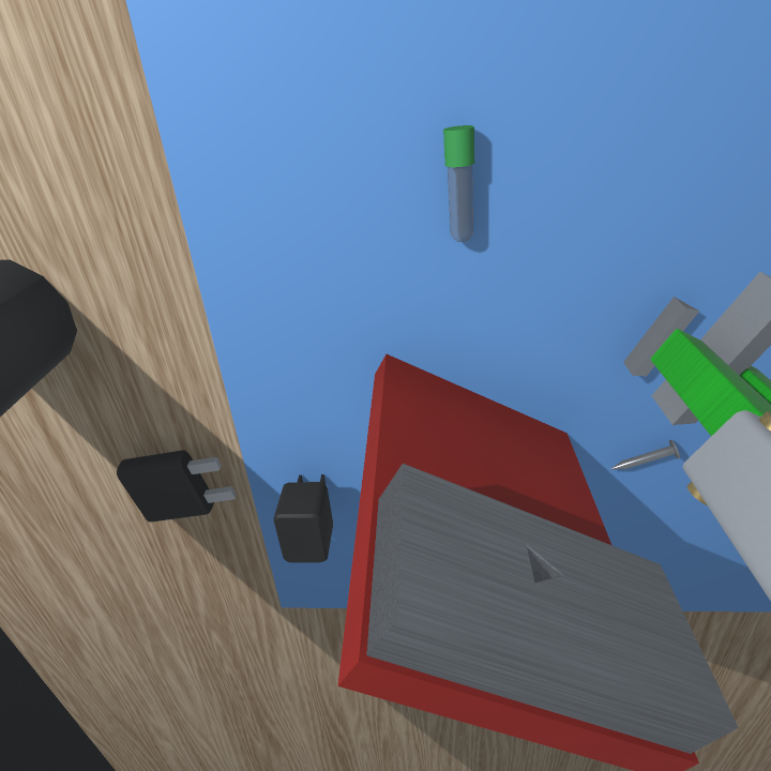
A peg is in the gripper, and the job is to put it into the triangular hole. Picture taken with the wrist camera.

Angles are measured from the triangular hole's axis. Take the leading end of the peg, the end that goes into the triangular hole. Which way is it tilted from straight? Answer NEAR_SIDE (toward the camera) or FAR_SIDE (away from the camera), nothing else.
FAR_SIDE
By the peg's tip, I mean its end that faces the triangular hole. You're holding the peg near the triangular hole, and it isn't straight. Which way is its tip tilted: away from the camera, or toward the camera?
away
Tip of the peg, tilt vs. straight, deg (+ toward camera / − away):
-2°
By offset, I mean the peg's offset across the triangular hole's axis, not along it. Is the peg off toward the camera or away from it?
away
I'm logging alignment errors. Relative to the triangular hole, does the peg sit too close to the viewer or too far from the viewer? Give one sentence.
It sits too far from the viewer.
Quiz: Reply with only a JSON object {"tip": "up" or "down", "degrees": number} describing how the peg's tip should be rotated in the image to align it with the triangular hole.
{"tip": "up", "degrees": 2}
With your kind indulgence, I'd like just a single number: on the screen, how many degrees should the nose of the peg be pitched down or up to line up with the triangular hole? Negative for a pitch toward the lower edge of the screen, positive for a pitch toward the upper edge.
+2°
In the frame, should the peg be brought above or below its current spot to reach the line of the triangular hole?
Below
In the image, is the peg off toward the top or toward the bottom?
Top
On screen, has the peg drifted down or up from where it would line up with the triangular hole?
Up
